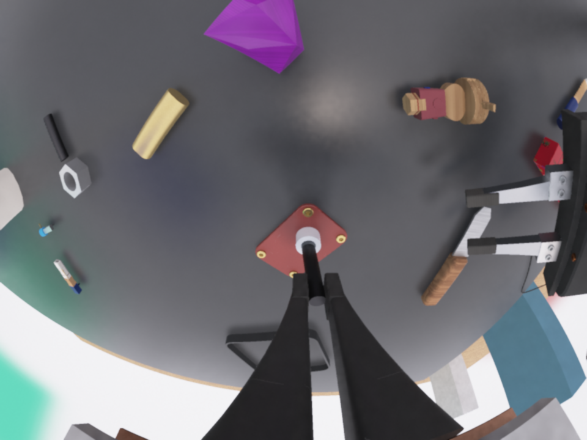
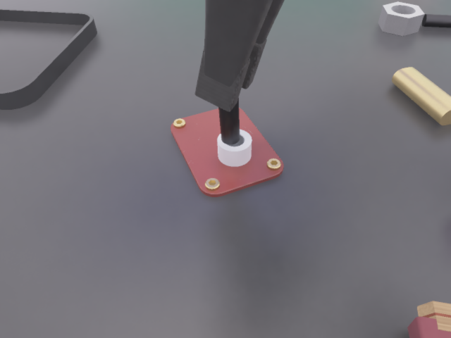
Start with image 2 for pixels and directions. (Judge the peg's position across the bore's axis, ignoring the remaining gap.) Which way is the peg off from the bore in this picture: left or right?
left
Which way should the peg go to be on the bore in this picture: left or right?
right
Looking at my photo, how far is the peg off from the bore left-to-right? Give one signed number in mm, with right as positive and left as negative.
-2 mm
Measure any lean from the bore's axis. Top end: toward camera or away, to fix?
away
